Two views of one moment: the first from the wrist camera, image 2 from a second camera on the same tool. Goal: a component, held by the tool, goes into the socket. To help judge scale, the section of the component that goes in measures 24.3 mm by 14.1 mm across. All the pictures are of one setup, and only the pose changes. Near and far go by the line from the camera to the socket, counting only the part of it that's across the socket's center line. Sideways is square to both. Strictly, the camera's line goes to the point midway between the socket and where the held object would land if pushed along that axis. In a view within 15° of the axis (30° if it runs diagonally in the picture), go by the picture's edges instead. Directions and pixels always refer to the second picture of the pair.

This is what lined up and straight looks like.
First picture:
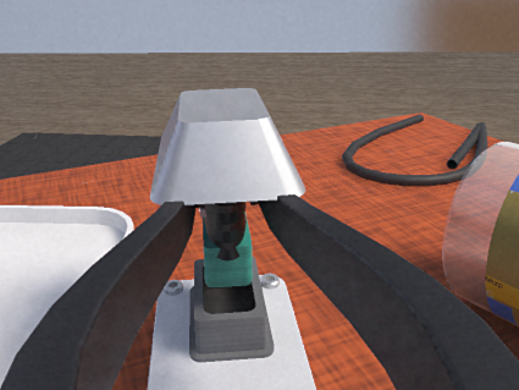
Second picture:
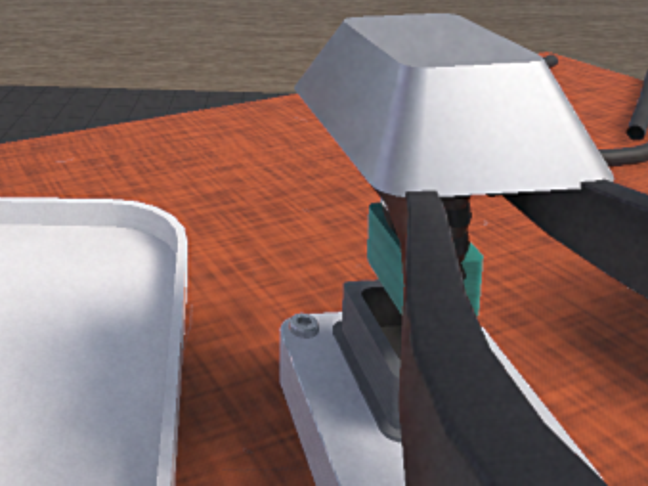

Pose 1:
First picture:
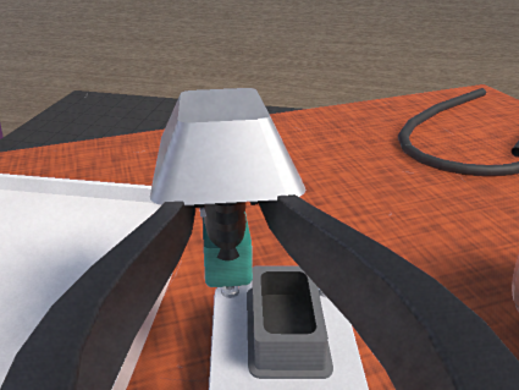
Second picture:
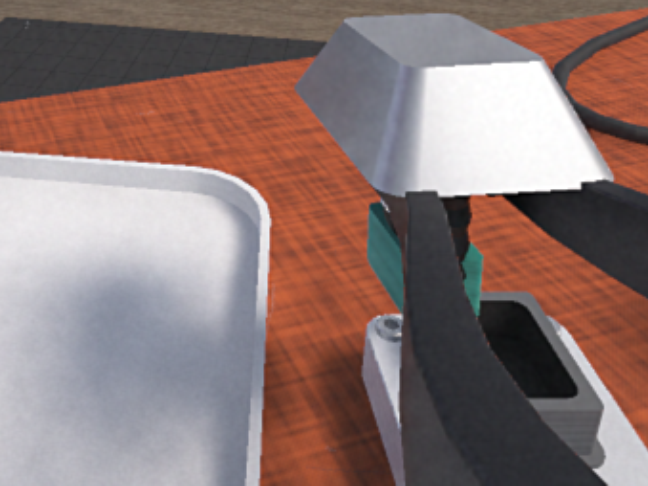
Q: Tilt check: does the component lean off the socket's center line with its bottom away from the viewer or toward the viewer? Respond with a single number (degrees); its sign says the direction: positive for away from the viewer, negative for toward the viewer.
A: -6

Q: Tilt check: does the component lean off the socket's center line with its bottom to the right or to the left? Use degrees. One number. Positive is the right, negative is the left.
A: 4

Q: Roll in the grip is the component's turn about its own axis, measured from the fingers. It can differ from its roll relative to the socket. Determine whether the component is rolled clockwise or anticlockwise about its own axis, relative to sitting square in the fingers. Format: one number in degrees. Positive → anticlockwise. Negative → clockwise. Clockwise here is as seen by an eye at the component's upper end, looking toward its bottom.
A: 0

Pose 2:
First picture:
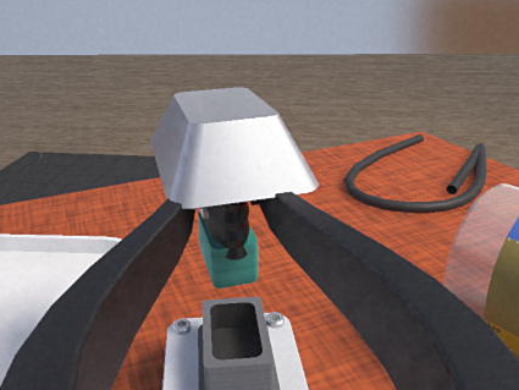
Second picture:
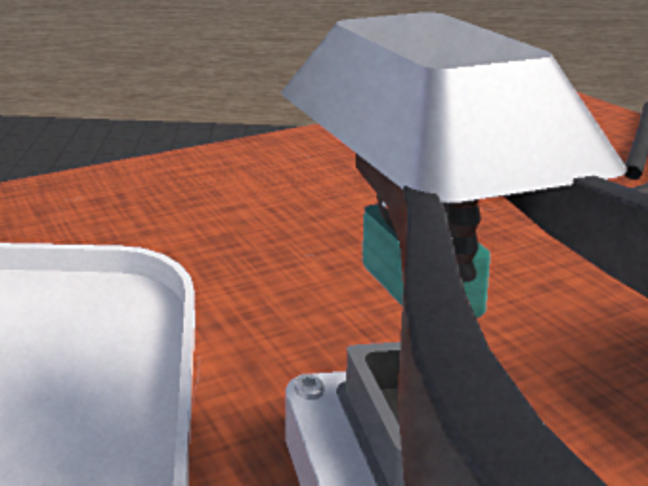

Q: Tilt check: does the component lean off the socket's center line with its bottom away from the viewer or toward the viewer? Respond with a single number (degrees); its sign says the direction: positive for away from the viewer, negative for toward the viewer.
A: 0

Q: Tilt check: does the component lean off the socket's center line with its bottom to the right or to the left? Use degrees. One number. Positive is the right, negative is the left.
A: 0

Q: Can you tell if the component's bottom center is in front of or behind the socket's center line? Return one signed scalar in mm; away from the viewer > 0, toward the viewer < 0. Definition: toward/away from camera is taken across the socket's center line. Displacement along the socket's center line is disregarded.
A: -2.2

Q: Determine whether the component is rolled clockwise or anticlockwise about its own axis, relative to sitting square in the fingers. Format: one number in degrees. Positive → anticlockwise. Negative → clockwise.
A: 10
